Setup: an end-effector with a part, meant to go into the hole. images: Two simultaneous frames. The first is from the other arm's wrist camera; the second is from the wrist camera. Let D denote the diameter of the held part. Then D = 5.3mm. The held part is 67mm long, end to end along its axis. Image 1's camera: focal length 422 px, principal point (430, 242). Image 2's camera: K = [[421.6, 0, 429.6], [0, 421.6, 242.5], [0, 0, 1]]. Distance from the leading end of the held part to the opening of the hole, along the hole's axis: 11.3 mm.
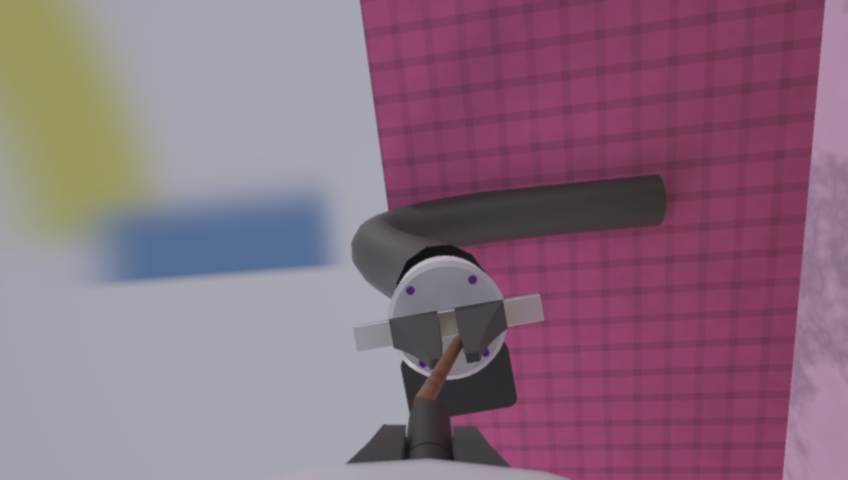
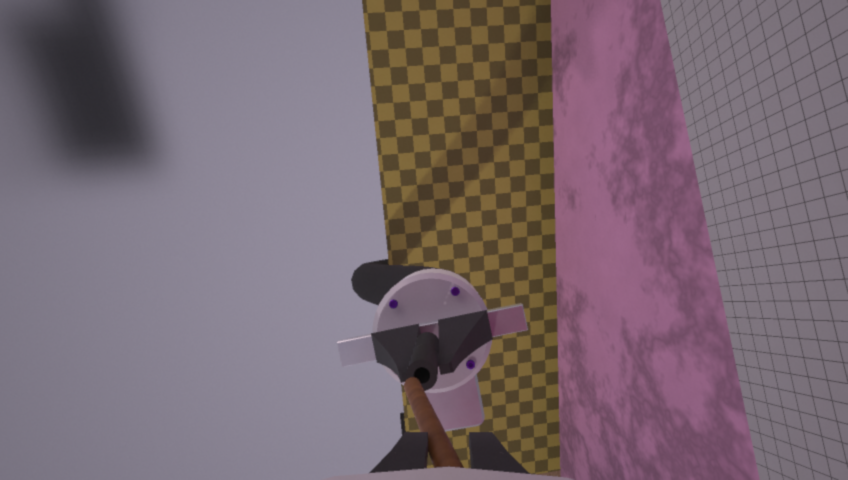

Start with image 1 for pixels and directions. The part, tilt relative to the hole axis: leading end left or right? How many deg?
Left, 12°
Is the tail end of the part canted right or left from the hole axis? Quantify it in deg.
Right, 12°
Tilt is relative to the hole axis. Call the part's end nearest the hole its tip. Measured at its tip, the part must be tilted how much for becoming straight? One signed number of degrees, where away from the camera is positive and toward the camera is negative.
-2°
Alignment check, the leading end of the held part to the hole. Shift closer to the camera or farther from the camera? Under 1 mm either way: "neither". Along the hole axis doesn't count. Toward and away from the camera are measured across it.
neither
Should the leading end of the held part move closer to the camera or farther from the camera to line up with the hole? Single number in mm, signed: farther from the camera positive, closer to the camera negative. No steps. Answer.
-0.7
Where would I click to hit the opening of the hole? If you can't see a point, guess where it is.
(429, 420)
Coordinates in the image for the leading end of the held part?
(421, 405)
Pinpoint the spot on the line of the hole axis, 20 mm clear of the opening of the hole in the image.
(430, 391)
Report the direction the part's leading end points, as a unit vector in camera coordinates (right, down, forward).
[-0.22, 0.04, -0.97]
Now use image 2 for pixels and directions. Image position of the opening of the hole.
(421, 375)
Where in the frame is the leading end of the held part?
(412, 385)
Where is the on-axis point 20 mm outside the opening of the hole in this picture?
(418, 396)
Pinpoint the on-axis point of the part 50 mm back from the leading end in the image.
(447, 464)
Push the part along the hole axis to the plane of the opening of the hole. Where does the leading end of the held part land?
(414, 374)
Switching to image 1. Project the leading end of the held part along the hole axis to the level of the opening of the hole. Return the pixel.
(420, 422)
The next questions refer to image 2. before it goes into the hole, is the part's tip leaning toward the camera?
no
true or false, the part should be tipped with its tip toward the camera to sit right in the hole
true
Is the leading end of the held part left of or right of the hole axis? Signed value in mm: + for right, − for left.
-2.4
